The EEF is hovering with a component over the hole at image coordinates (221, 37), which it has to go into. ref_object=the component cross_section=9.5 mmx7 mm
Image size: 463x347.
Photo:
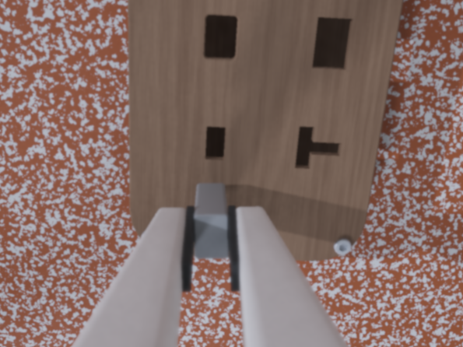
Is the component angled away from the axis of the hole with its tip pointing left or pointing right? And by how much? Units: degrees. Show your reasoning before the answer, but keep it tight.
Tip at (210, 201)
20 mm back along its center line: (211, 225)
If it were straight, that would be at (210, 237)
The difference has a component of 0.9 px right
At about 4.58 px/mm, that's 0.9 / 4.58 = 0.2 mm
Its rear end leans asin(0.2 / 20) = 1° that way, so its tip points left
Answer: left, 1°
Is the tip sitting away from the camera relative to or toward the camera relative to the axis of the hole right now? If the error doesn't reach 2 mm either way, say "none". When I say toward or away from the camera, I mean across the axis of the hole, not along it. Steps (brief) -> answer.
Tip at (210, 201), hole at (221, 37)
Gap along the axis ≈ 4.9 mm
Pushed straight in, it lands at (211, 193)
Its miss has a component of 155.5 px away from the camera
Scale that way ≈ 3.94 px/mm
Offset = 155.5 / 3.94 = 39.5 mm
Answer: away
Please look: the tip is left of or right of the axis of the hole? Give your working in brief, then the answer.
Tip at (210, 201), hole at (221, 37)
Gap along the axis ≈ 4.9 mm
Pushed straight in, it lands at (211, 193)
Its miss has a component of 12.3 px left
Scale that way ≈ 4.05 px/mm
Offset = 12.3 / 4.05 = 3.0 mm
Answer: left
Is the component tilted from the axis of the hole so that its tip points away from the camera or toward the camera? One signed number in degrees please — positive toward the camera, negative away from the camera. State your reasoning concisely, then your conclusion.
Tip at (210, 201)
20 mm back along its center line: (211, 225)
If it were straight, that would be at (210, 237)
The difference has a component of 11.8 px toward the camera
At about 4.11 px/mm, that's 11.8 / 4.11 = 2.9 mm
Its rear end leans asin(2.9 / 20) = 8° that way, so its tip points away from the camera
Answer: -8
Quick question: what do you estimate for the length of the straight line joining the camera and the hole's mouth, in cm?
13.5 cm
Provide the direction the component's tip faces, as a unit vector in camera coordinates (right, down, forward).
[-0.03, -0.25, 0.97]
